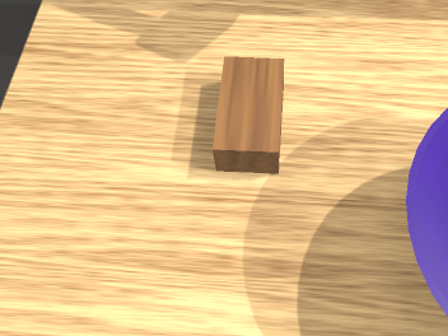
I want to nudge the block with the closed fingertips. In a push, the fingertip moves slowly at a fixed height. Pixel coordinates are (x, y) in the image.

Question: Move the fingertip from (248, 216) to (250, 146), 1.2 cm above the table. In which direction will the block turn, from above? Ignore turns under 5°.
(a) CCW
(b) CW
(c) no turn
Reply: c
